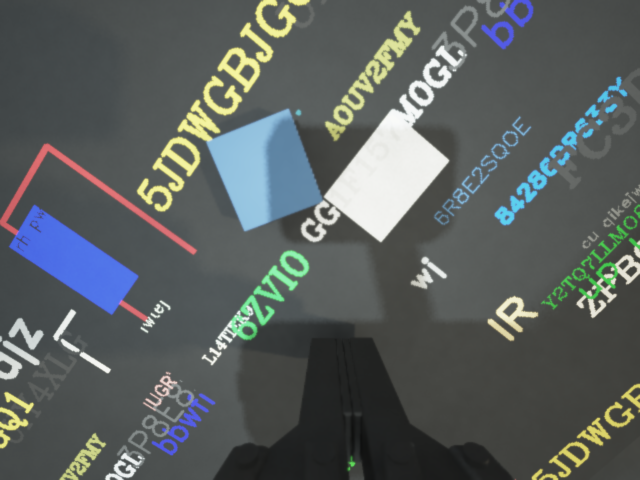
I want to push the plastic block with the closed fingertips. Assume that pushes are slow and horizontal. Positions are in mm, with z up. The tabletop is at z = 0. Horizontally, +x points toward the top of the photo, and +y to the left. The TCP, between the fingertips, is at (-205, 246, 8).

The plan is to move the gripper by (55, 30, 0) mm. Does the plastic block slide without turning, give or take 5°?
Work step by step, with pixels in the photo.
The push goes from (341, 355) to (254, 204).
In the photo, it goes mostly up.
The center of mass is at (269, 173).
The push's line passes left of the center of mass.
Pushing up, left of the center of mass, turns it clockwise.
Answer: No.
